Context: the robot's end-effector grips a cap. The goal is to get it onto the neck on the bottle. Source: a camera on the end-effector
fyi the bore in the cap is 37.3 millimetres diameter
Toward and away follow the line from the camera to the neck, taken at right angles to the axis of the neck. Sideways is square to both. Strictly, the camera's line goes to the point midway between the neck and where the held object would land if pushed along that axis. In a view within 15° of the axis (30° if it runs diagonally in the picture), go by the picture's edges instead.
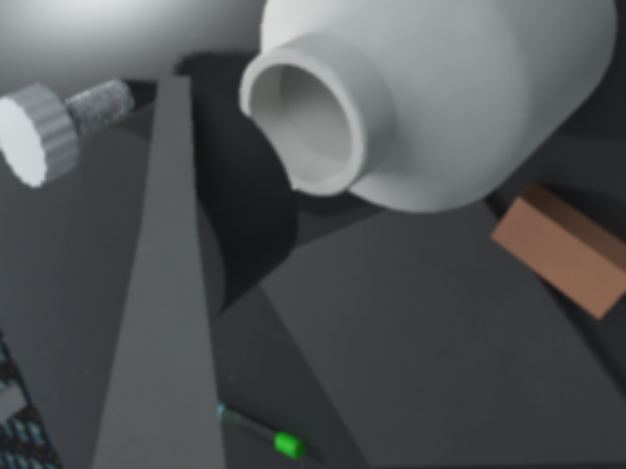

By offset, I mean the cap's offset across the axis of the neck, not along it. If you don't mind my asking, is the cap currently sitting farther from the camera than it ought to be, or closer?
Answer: farther
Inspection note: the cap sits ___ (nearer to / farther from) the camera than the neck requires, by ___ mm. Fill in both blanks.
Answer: Farther from, 2 mm
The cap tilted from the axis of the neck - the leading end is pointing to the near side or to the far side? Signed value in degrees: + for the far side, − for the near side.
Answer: -0.8
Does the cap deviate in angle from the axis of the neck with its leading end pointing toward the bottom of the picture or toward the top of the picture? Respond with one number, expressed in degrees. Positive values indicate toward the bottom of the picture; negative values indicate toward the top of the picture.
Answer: -1.0
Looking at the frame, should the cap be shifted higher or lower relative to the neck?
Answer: Higher
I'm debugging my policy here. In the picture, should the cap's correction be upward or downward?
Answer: Upward
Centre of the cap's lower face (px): [220, 179]
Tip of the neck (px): [297, 124]
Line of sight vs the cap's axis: 54.8°
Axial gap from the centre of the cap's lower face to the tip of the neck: 26 mm
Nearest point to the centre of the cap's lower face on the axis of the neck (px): [221, 170]
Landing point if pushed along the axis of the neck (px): [295, 132]
